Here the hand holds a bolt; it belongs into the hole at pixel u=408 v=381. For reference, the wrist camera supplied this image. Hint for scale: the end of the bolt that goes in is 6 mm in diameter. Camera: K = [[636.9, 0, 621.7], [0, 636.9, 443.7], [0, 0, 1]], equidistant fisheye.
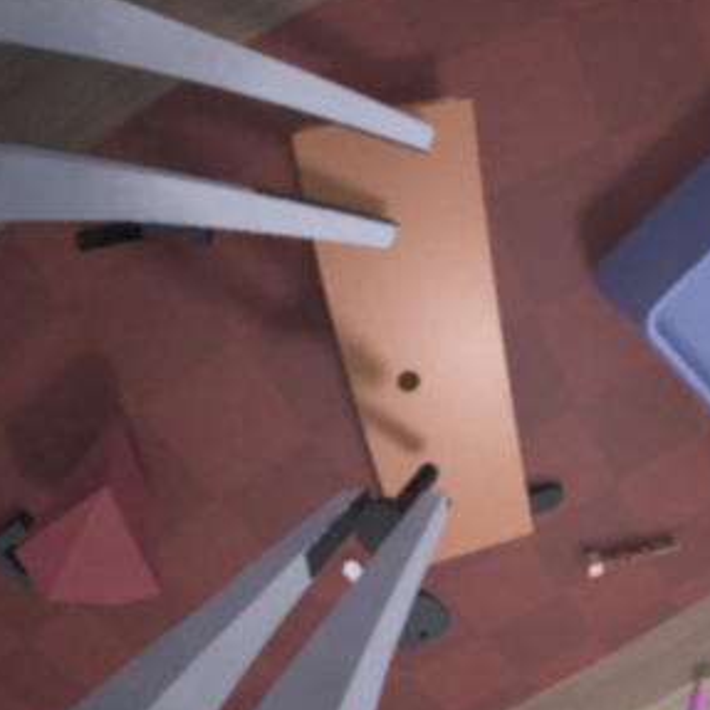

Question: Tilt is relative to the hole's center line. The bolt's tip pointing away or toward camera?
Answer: away

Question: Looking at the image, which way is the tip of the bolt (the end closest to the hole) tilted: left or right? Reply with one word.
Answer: right

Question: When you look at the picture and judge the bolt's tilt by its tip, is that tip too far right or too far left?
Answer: The tip is too far right.

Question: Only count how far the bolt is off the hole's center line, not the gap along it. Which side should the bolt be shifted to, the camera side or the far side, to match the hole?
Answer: The camera side, 24.1 mm.
